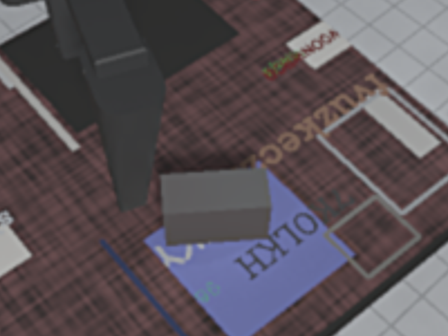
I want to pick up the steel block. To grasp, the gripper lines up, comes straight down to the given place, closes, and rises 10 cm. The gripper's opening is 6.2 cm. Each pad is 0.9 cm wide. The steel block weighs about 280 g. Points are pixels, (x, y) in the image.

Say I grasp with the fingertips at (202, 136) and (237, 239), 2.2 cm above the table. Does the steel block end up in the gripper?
Yes.
